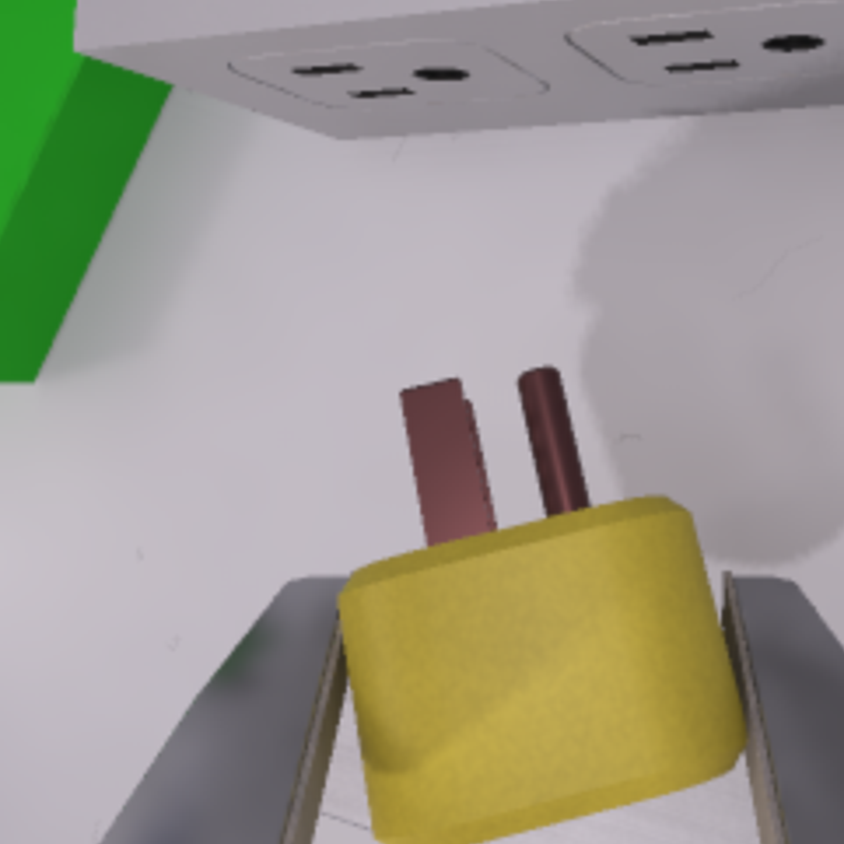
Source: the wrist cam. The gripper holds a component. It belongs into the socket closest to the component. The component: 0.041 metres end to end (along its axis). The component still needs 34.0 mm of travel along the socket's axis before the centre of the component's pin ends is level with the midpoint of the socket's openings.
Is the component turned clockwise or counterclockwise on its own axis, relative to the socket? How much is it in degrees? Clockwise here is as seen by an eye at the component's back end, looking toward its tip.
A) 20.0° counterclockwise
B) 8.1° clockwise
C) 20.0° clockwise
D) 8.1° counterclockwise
C
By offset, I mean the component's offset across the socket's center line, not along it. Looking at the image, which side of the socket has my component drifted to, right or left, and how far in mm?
Right, 10.5 mm
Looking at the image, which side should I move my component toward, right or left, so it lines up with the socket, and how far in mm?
Left, 10.5 mm
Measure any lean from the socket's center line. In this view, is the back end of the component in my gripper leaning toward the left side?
No
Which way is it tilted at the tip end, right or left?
left
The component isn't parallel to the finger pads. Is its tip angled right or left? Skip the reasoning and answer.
Left
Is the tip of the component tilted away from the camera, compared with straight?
Yes
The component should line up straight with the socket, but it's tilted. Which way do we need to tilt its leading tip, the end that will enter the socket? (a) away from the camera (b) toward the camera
b
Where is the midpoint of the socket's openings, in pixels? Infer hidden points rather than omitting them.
(394, 78)
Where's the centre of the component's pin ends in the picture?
(483, 384)
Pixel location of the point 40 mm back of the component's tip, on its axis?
(568, 794)
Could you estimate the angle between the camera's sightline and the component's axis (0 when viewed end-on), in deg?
78.5°
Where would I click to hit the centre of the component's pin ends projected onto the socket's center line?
(386, 383)
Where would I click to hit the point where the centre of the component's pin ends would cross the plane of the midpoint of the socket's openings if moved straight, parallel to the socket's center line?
(487, 76)
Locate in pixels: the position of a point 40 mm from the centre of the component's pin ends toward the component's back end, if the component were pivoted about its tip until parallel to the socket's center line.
(478, 787)
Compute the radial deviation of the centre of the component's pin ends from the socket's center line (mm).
10.7 mm
